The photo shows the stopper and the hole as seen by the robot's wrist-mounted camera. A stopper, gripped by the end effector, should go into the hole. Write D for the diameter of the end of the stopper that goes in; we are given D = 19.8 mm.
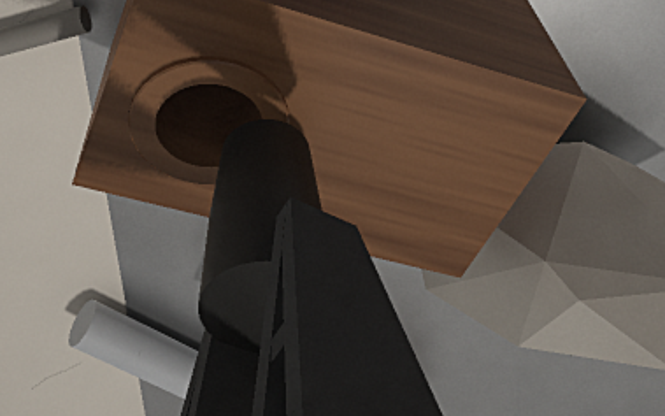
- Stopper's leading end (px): (265, 153)
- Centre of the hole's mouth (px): (209, 126)
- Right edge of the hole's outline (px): (263, 127)
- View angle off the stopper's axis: 42.7°
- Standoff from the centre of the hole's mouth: 2 mm
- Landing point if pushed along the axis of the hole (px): (265, 148)
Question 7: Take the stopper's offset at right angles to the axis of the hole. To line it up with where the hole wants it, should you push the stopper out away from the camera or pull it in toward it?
Pull in
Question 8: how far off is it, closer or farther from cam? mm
farther, 5 mm
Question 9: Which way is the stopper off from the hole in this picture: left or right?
right
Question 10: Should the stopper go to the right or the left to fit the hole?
It should go to the left.
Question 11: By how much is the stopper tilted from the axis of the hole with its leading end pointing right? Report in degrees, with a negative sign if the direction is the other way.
0.6
